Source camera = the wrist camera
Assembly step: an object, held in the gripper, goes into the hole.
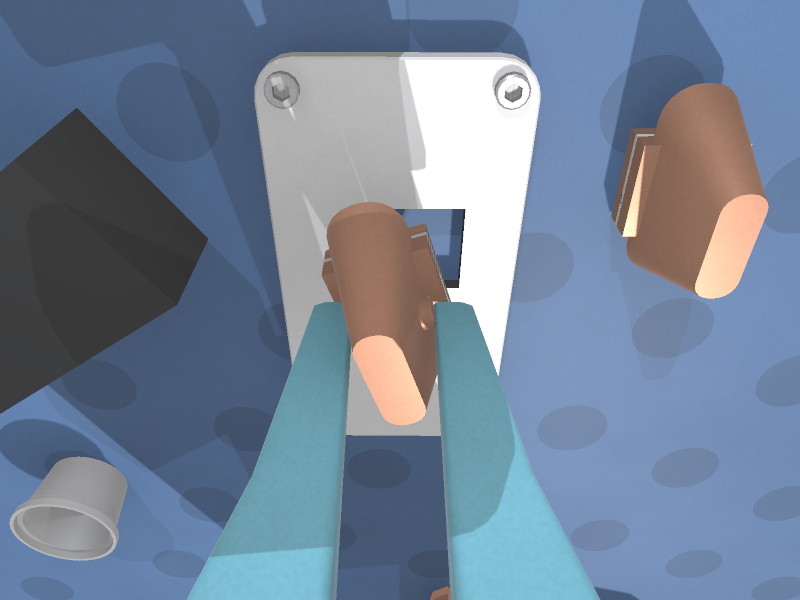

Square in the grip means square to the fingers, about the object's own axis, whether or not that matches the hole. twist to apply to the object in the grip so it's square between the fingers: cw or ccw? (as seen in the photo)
cw
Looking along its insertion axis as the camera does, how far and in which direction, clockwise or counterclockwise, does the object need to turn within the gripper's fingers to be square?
It needs to turn 18° clockwise in the fingers.
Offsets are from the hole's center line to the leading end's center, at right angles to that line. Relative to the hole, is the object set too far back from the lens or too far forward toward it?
Too far forward toward the lens, 2 mm.
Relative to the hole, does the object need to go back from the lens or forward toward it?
Back from the lens, 2 mm.
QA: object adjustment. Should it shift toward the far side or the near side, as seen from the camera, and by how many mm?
Far side, 2 mm
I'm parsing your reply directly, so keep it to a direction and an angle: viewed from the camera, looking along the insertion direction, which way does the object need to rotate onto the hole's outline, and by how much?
clockwise 18°
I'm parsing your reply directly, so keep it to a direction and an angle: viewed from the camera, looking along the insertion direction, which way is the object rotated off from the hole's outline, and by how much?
counterclockwise 18°
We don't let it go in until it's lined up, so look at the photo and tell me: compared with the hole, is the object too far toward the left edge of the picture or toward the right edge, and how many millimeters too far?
Toward the left edge, 5 mm
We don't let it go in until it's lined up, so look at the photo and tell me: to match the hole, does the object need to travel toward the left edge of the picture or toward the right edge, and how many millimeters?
Toward the right edge, 5 mm
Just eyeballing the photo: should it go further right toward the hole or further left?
It should go further right.
